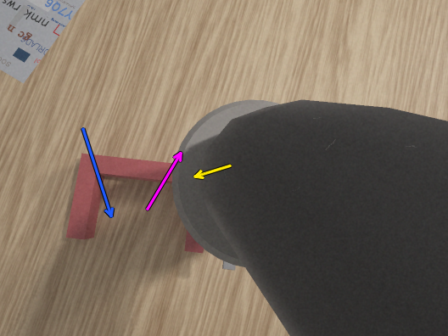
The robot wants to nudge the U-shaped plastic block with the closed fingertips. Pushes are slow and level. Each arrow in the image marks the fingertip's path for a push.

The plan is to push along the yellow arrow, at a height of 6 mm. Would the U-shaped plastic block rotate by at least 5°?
No

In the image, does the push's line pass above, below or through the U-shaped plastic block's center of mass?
Through it

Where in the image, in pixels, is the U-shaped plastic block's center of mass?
(145, 190)

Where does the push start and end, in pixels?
From (230, 165) to (195, 176)
